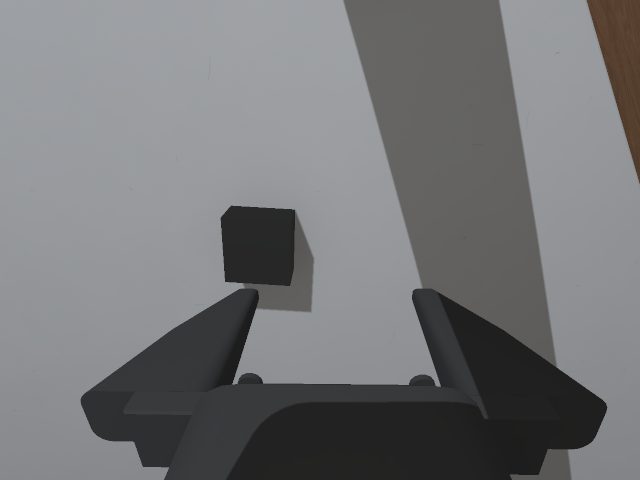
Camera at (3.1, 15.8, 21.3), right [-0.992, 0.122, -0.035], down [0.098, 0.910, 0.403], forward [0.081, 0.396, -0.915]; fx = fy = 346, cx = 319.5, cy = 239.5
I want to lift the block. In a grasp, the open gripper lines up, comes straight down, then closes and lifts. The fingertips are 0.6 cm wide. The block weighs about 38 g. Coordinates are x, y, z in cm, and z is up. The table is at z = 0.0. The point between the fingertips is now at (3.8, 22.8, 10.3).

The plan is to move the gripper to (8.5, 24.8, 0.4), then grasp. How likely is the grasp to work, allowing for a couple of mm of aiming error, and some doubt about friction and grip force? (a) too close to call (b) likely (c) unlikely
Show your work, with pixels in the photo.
Open fingertips: (224, 244) and (309, 244)
Their height above the table: 0.4 cm
Way in: clear.
The fingers overlap it by 1.8 cm from their tips.
Width at the pads: 4.1 cm
Once gripped, the pads press on it head-on.
Weight: about 38 g
Center of mass: (260, 245), 0.2 cm horizontally from the middle of where it's gripped
The pads can hold that.
Answer: b

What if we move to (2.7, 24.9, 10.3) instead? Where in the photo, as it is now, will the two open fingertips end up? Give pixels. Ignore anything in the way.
(295, 337) and (441, 338)

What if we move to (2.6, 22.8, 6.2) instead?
(300, 246) and (420, 245)

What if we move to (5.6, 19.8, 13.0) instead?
(153, 260) and (362, 259)

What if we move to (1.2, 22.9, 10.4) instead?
(328, 291) and (486, 291)

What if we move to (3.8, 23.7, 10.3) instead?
(263, 314) and (412, 315)

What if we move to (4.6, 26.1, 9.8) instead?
(257, 355) and (391, 356)

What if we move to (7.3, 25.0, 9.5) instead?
(191, 334) and (324, 334)

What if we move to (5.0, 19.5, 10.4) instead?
(203, 216) and (373, 215)
